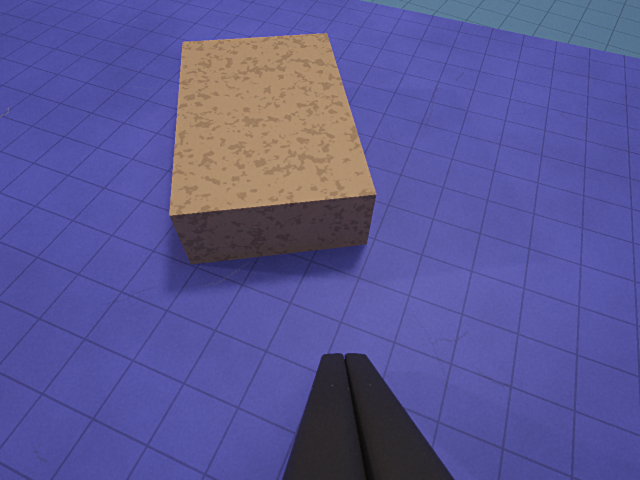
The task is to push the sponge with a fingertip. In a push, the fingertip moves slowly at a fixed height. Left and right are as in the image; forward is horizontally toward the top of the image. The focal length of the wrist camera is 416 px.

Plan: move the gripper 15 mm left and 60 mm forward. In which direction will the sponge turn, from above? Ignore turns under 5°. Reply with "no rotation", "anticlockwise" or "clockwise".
no rotation
